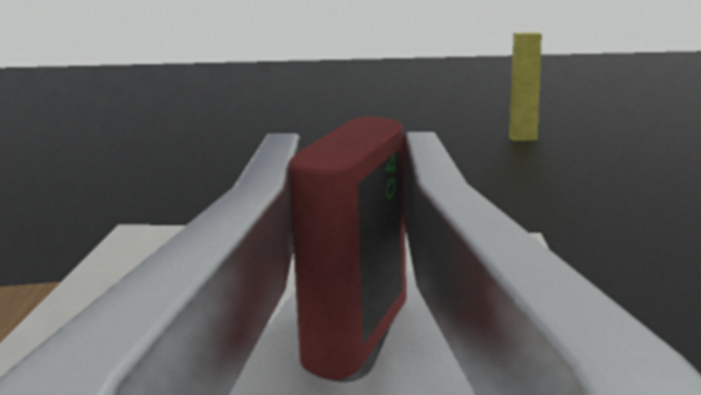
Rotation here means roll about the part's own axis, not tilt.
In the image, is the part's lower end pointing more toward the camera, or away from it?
away
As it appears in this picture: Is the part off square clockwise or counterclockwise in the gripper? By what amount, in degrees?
29.7° clockwise
